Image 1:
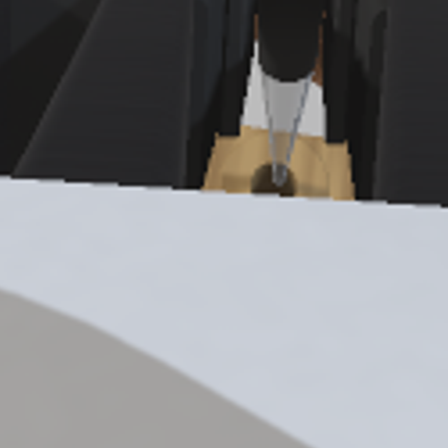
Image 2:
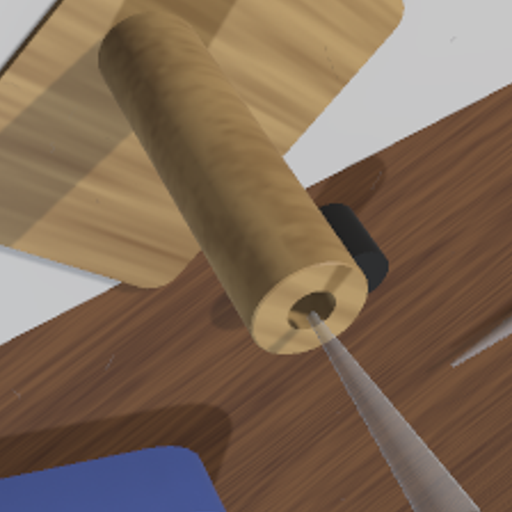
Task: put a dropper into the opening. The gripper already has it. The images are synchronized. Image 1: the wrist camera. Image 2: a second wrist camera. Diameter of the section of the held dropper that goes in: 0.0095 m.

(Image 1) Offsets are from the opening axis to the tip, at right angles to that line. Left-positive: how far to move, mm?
1.0 mm
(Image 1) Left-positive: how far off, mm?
-1.0 mm
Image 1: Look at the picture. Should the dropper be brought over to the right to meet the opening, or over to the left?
left
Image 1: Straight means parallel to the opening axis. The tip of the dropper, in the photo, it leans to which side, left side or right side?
right
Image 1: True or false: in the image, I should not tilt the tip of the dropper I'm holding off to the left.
False
